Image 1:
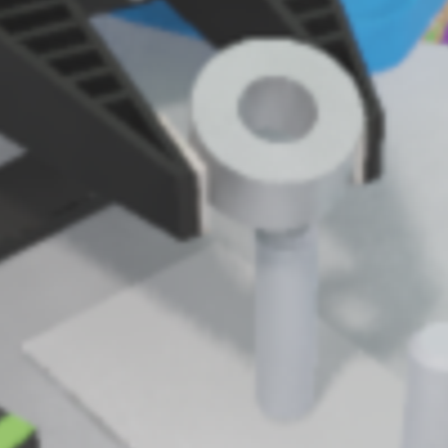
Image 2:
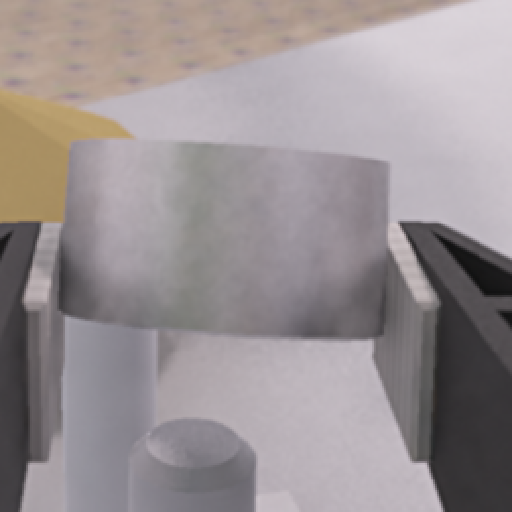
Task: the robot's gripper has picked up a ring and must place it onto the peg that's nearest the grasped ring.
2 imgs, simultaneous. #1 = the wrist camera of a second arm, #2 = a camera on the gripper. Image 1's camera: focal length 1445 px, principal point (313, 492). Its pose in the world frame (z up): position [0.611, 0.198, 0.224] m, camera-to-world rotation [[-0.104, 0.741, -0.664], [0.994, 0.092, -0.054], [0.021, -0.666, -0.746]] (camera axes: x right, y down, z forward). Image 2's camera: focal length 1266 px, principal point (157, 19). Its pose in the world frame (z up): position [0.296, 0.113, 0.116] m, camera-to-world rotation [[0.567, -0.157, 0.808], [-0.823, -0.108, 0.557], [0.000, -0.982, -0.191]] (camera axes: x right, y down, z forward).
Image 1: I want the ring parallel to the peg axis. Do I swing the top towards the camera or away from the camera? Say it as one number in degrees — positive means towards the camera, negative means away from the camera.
-20.0

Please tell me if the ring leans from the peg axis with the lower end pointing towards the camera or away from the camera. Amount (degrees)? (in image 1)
away, 20.0°
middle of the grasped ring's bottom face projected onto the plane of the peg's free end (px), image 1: (269, 220)
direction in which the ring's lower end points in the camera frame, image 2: [-0.07, 0.98, -0.16]
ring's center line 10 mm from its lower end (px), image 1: (274, 128)
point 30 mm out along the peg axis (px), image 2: (194, 142)
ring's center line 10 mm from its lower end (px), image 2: (225, 213)
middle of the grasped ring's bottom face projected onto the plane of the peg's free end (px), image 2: (217, 457)

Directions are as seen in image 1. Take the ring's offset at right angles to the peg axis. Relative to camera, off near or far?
Far
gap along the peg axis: 13.5 mm

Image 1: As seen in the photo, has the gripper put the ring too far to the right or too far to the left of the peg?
It has put it too far to the left.

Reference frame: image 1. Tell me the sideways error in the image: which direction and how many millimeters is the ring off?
Left, 3.3 mm
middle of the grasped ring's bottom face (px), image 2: (219, 323)
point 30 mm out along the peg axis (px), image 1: (287, 87)
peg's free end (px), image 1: (286, 224)
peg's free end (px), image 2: (192, 442)
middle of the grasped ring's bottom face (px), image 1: (269, 161)
